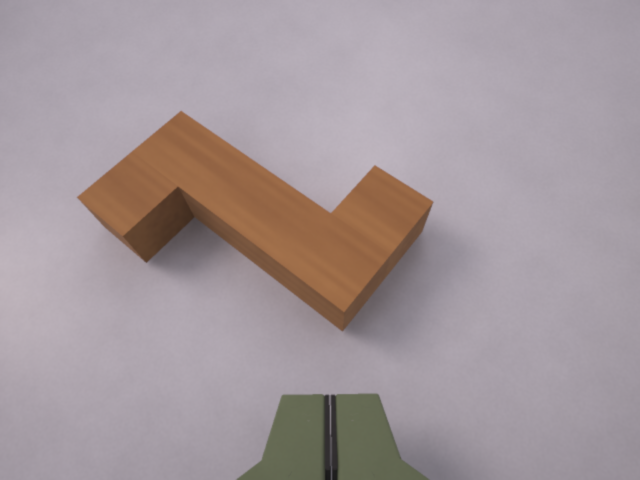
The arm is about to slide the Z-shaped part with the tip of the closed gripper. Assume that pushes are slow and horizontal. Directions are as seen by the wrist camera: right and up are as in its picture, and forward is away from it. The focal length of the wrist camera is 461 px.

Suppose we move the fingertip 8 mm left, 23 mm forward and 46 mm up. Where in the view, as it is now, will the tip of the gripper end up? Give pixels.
(295, 205)

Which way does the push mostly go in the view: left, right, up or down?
up

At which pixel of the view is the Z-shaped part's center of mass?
(257, 215)

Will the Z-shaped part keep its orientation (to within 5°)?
No

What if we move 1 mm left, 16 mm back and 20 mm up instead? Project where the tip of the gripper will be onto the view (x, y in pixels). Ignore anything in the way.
(328, 341)

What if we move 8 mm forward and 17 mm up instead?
(329, 332)
